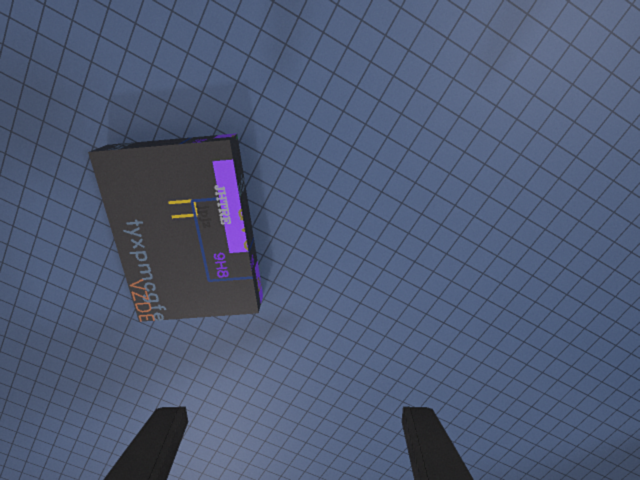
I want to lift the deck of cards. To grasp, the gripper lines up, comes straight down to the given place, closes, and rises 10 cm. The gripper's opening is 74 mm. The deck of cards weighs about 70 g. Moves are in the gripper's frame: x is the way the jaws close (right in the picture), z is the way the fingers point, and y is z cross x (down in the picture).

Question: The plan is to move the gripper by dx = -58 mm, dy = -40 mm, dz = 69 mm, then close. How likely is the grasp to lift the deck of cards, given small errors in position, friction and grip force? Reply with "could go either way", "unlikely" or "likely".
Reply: could go either way

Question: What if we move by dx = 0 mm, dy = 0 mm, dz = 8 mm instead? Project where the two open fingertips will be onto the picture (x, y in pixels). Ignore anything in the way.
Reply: (194, 395) and (397, 395)

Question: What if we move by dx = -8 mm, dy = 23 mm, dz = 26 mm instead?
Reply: (194, 408) and (369, 408)
